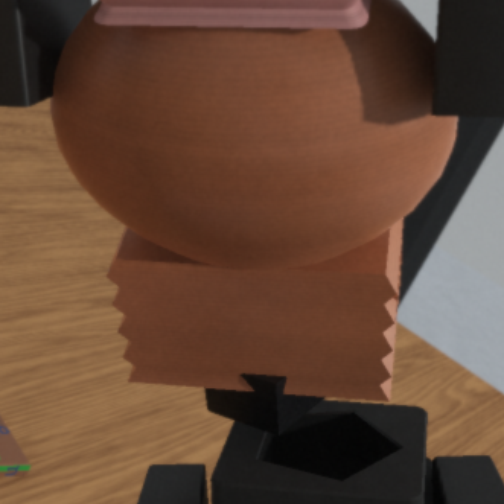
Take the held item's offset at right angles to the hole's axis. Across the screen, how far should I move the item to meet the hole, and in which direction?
9 mm to the right
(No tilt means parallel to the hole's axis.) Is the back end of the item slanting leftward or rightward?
It slants leftward.
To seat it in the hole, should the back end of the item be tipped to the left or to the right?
right
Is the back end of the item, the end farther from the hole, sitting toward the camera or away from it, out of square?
Toward the camera
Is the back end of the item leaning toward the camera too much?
Yes
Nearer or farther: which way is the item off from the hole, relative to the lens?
Farther
